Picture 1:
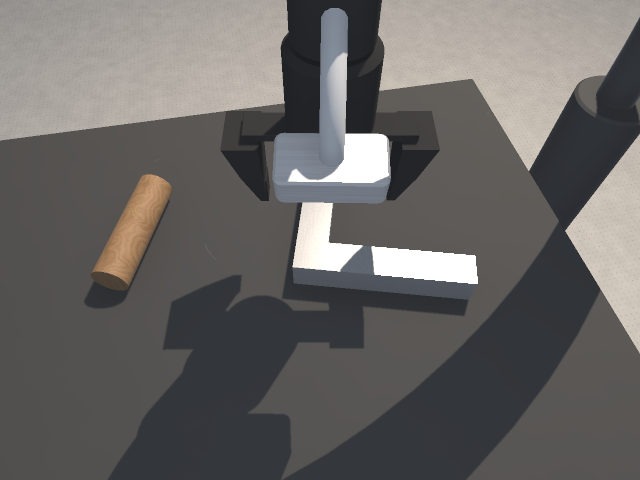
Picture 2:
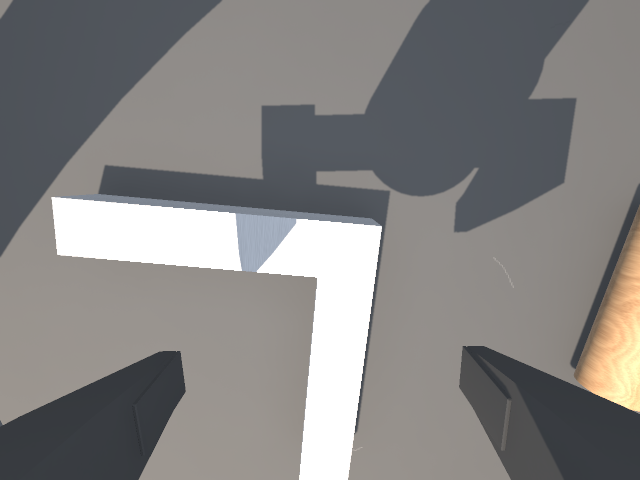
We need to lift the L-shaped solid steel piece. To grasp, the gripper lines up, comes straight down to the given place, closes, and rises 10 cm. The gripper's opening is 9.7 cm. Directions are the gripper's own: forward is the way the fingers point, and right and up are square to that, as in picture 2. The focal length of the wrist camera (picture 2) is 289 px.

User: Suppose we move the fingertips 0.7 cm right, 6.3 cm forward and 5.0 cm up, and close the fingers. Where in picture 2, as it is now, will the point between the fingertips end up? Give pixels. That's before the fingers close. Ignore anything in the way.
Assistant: (333, 208)

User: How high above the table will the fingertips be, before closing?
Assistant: 1.6 cm

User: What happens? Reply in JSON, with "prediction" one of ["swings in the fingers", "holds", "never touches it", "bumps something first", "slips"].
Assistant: {"prediction": "bumps something first"}
